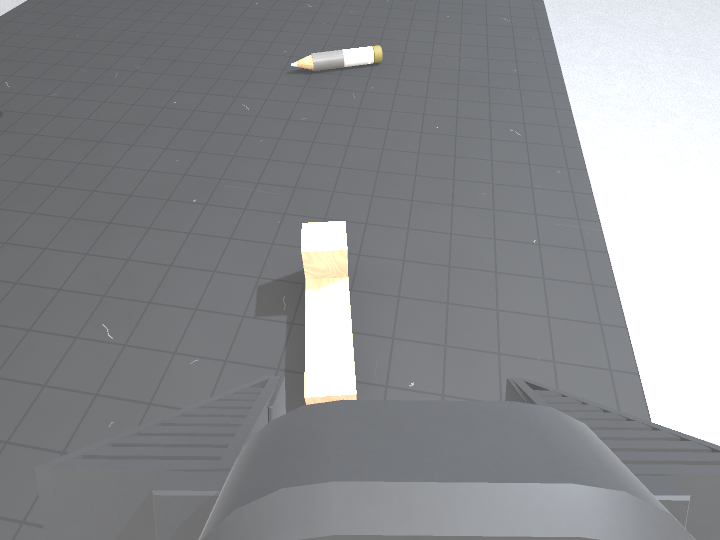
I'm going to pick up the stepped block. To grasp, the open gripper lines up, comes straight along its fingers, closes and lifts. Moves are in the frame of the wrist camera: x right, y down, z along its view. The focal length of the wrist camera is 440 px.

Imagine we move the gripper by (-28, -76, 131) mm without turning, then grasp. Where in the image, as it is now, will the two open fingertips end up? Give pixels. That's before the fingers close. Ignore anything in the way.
(275, 204) and (383, 204)

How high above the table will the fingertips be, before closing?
46 mm

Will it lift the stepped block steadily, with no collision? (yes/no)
no
